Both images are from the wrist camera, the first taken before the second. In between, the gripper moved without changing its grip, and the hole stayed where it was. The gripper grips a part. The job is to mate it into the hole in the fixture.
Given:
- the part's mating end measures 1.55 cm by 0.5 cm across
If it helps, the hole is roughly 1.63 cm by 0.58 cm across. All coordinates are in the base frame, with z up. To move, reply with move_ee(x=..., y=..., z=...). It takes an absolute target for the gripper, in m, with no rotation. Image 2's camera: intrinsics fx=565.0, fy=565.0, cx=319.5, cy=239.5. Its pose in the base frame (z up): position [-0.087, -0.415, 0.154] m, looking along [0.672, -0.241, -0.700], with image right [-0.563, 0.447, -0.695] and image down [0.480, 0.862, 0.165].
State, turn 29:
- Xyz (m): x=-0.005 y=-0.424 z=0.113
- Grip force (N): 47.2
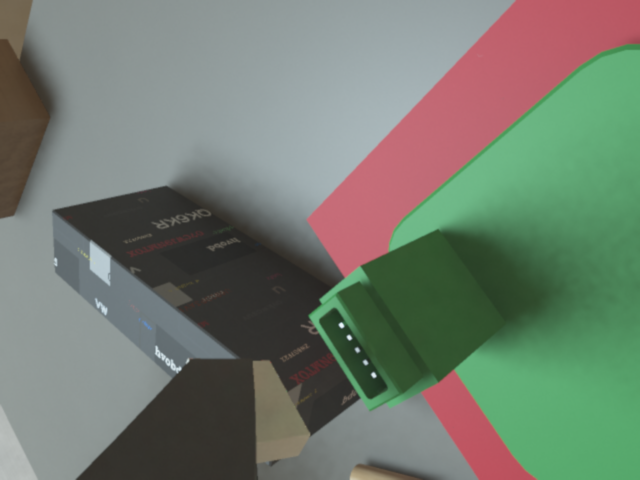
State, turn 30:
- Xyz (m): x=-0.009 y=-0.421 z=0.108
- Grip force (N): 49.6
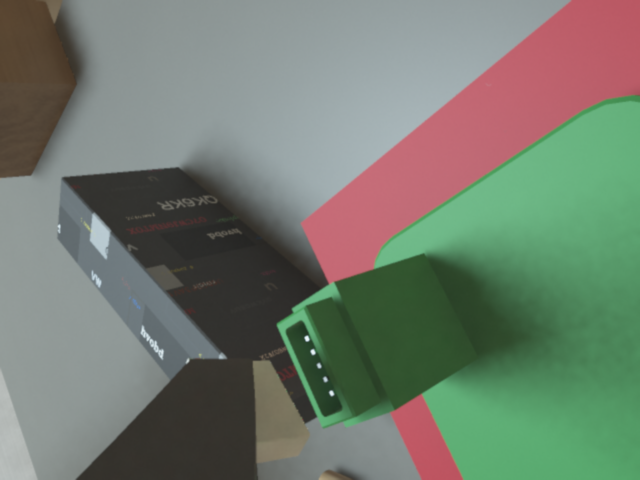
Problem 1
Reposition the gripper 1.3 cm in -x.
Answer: move_ee(x=-0.022, y=-0.421, z=0.108)

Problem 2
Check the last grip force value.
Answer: 49.6 N

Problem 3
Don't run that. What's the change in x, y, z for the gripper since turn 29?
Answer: x=-0.004 y=0.003 z=-0.005

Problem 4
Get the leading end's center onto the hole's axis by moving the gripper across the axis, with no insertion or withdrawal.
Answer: move_ee(x=-0.010, y=-0.424, z=0.108)
